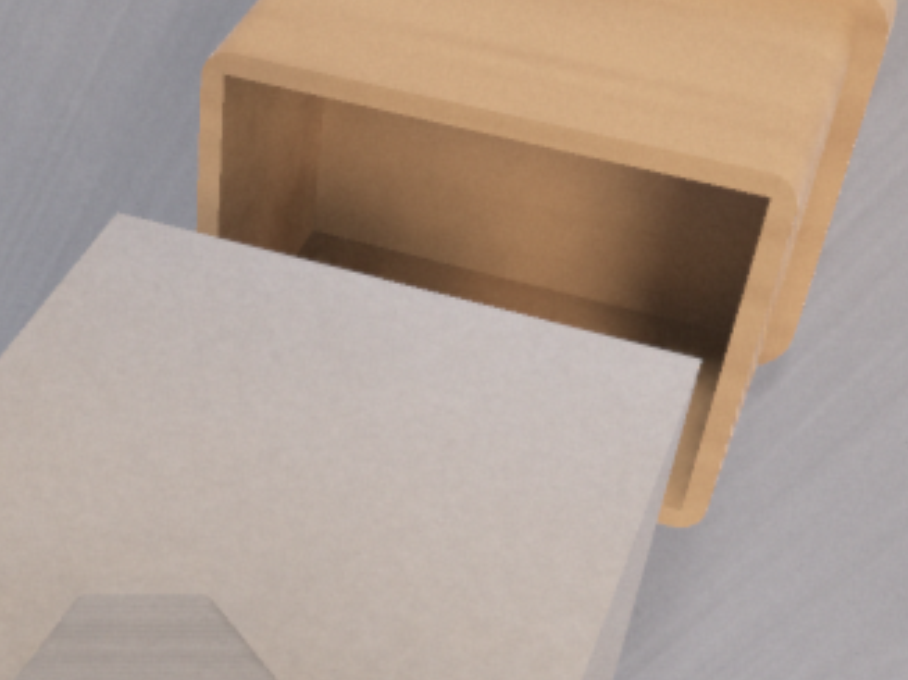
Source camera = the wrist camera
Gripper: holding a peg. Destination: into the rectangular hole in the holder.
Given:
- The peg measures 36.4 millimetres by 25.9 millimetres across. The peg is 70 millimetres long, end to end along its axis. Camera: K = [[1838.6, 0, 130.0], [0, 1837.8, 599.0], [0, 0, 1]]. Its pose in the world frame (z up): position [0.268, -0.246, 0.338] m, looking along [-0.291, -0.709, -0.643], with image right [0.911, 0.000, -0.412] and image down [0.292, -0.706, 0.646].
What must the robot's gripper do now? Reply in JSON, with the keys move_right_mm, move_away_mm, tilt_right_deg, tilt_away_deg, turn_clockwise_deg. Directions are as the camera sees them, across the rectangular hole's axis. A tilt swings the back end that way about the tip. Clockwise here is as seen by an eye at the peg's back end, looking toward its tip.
{"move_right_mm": 0.1, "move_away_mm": -0.1, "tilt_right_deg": 0, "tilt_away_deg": 0, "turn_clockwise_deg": 0}

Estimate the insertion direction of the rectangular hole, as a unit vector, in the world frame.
[0.00, 0.00, -1.00]

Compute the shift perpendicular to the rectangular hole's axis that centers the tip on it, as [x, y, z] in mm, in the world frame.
[0.2, 0.1, 0.0]

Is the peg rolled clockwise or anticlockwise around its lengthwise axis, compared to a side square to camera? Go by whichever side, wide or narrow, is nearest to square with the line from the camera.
anticlockwise

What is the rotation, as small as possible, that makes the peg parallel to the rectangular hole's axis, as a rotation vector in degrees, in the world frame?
[0, 0, 0]
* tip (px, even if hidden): [380, 437]
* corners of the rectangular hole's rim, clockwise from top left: [223, 74], [771, 197], [681, 510], [211, 380]
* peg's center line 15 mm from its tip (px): [300, 585]
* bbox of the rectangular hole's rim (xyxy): [211, 74, 771, 510]
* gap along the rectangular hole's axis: 17 mm
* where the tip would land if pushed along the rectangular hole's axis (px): [457, 299]
